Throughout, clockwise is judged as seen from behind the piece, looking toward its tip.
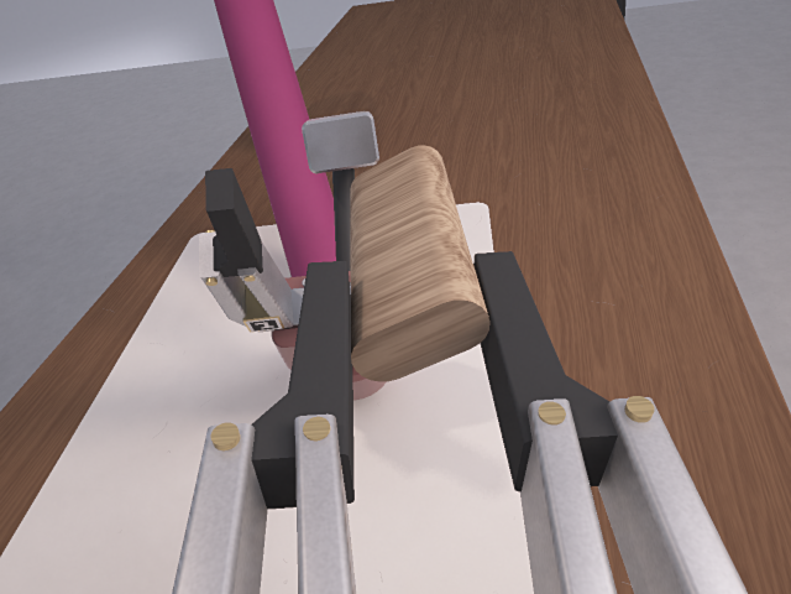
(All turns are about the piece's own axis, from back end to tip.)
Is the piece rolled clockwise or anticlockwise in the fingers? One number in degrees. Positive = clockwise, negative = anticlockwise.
-25.9
